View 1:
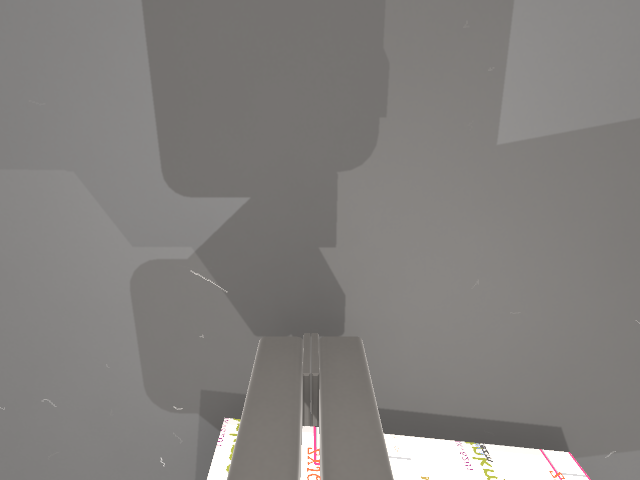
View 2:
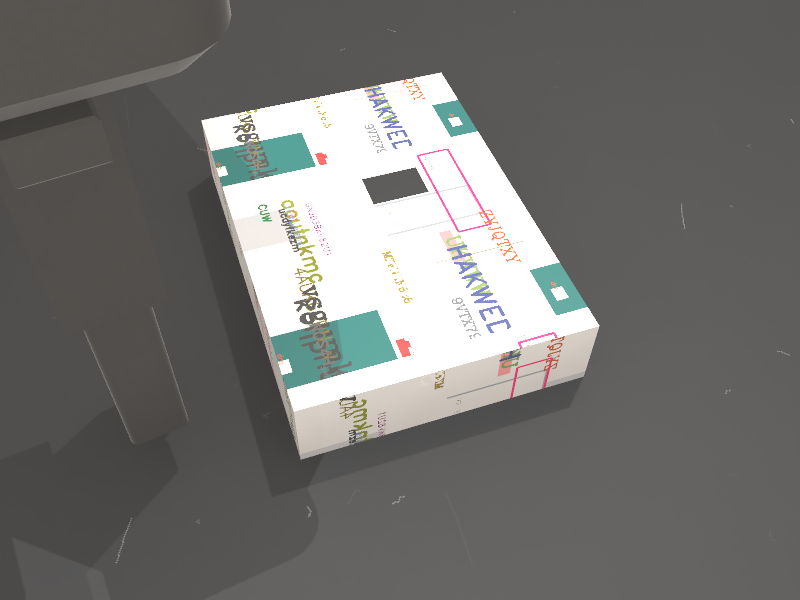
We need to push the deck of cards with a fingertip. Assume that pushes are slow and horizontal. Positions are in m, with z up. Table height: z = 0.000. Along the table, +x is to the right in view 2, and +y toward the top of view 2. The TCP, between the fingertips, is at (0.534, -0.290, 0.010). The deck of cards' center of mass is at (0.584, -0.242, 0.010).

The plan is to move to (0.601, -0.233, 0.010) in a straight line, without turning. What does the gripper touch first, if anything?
The deck of cards
